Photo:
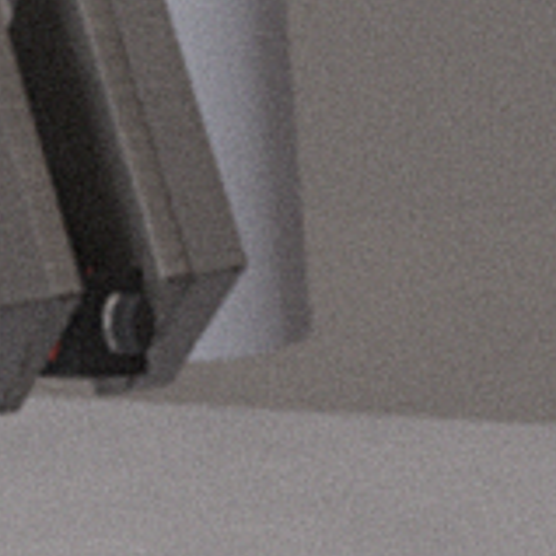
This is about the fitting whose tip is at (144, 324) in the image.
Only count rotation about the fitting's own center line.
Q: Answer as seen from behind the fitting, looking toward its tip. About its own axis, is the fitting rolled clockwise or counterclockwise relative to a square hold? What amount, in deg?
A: counterclockwise, 6 degrees
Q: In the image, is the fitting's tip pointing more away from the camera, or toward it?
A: toward
